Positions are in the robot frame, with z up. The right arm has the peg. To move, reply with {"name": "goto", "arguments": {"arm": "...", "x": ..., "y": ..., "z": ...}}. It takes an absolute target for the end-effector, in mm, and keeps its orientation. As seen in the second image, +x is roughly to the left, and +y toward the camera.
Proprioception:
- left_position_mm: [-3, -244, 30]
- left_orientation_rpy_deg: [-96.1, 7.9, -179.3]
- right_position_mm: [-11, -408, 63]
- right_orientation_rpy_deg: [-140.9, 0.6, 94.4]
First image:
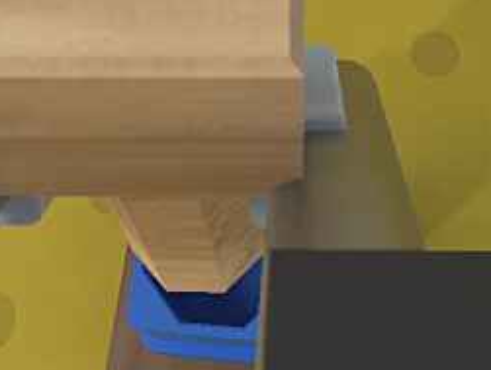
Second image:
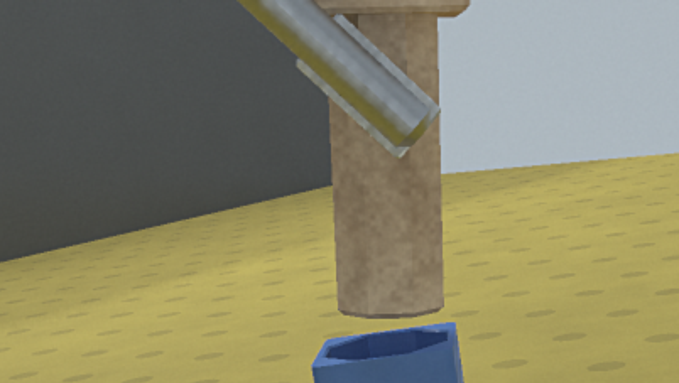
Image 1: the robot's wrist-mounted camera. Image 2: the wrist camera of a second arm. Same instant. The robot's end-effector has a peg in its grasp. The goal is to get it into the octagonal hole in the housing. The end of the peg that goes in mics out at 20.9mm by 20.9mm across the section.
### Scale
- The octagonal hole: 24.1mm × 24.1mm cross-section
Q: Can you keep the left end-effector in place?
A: {"name": "goto", "arguments": {"arm": "left", "x": -3, "y": -244, "z": 30}}
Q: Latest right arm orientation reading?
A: [-140.9, 0.6, 94.4]
